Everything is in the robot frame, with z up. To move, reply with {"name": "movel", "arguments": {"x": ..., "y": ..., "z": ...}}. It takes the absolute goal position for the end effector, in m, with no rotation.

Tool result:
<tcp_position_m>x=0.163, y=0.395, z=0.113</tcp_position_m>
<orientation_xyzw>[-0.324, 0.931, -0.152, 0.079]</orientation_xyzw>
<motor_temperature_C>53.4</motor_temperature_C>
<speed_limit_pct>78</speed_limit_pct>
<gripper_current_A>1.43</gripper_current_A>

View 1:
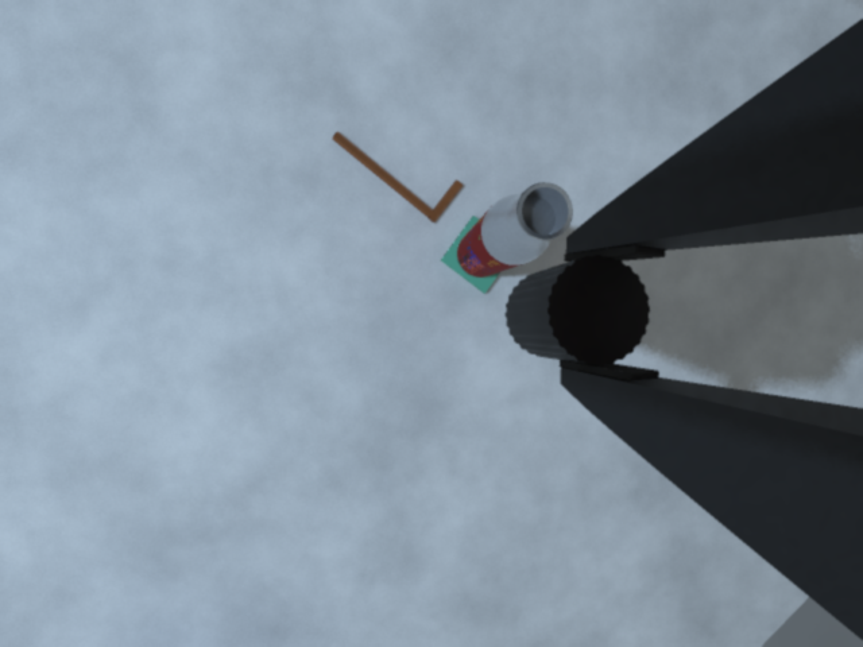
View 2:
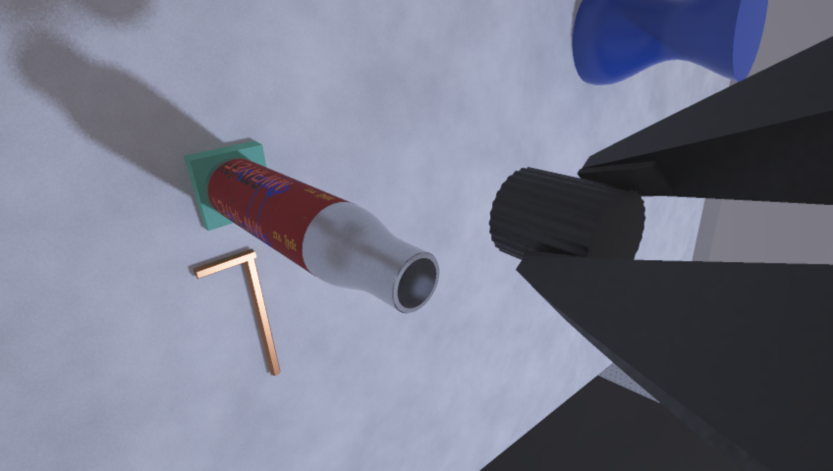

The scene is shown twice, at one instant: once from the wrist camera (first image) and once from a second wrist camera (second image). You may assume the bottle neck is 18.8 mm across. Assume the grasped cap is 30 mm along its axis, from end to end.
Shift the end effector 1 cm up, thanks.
{"name": "movel", "arguments": {"x": 0.163, "y": 0.395, "z": 0.123}}
